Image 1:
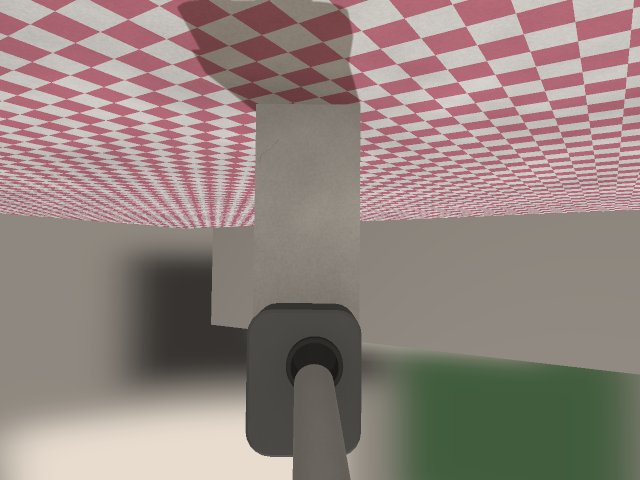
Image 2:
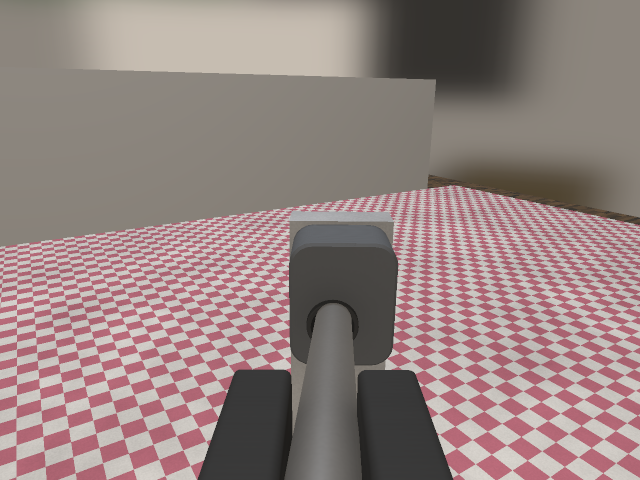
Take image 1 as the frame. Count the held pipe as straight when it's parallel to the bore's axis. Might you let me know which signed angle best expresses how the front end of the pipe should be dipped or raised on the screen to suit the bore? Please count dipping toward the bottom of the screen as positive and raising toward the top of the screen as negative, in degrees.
+11°
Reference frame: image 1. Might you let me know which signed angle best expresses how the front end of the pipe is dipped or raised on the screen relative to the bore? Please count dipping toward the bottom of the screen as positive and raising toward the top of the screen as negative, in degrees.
-11°
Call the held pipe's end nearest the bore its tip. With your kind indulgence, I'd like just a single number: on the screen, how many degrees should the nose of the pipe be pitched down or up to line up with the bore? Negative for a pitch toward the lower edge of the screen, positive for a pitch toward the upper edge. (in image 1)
-11°
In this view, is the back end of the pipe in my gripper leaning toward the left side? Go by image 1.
No
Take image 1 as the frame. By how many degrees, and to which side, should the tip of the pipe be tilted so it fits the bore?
2° to the right
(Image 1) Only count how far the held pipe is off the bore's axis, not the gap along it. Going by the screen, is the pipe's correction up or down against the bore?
The correction is up on the screen.
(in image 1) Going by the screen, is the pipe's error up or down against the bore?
The error is down on the screen.
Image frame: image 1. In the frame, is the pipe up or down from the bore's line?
It's down from the line in the frame.
